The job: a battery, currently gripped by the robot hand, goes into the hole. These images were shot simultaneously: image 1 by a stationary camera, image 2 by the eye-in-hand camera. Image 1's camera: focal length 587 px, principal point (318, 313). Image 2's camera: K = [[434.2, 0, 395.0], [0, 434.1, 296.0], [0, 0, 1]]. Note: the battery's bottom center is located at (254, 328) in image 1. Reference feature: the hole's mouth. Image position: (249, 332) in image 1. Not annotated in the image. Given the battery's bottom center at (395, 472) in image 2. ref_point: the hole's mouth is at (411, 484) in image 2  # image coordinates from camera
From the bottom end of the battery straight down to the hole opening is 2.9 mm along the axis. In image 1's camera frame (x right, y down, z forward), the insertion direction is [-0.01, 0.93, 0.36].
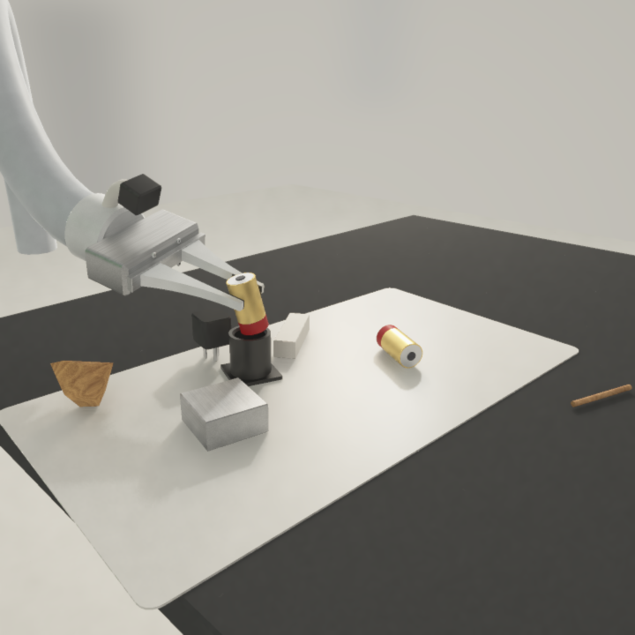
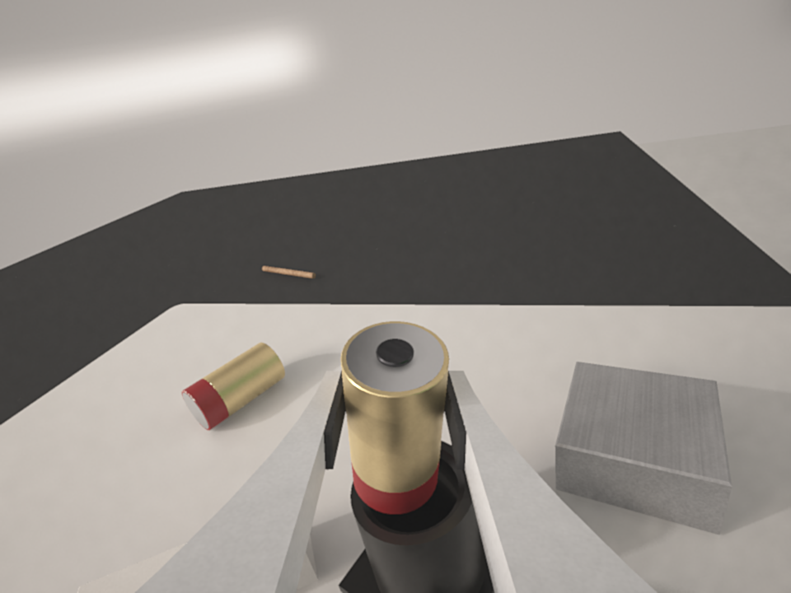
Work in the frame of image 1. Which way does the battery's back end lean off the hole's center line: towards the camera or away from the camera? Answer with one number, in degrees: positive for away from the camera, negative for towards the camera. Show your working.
If it were straight, the battery would be seen about 67° from end-on
It's seen about 65° from end-on
Its back end leans 67 - 65 = 2° towards the camera, so its bottom points away from the camera
=> -2
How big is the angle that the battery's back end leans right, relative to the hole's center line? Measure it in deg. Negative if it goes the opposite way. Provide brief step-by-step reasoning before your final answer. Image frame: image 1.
Bottom at (254, 328)
50 mm back along its center line: (240, 278)
If it were straight, that would be at (253, 276)
The difference has a component of 12.9 px left
At about 1.14 px/mm, that's 12.9 / 1.14 = 11.3 mm
Its back end leans asin(11.3 / 50) = 13° that way, so its bottom points right
=> -13
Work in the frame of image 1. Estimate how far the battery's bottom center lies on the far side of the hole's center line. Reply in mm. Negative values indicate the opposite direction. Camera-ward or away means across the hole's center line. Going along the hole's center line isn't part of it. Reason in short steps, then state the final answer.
Image 1: bottom at (254, 328), hole at (249, 332)
Image 2: bottom at (395, 472), hole at (411, 484)
Let g be the gap along the axis, d the offset away from image 1's camera, and s the offset to the right in image 1
s ≈ 4.7 mm
In image 1 it looks 3.6 mm out along the axis: 0.92 g + 0.39 d = 3.6
In image 2 it looks -4.1 mm across the axis (right is positive): -0.9 d - 0.44 s = -4.1
Solving: g = 3.0 mm, d = 2.3 mm
=> 2.3
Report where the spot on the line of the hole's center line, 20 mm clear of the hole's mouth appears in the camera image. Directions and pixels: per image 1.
(249, 311)
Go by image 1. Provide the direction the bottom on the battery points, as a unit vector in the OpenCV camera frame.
[0.20, 0.88, 0.43]
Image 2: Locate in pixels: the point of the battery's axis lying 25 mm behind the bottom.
(395, 420)
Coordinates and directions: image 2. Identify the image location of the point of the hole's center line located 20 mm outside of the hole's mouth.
(400, 436)
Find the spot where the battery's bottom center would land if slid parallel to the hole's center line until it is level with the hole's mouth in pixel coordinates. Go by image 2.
(396, 479)
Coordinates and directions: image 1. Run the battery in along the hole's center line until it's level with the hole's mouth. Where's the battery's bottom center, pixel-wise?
(254, 331)
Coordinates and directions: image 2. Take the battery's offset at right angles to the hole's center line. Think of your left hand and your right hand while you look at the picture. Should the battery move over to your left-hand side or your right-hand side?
It should move over to the right-hand side.
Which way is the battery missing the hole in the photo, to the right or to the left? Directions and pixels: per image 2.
It's missing it to the left.
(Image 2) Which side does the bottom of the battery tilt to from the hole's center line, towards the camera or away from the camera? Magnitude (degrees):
11° away
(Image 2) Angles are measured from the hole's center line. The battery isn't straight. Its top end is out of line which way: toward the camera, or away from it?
toward
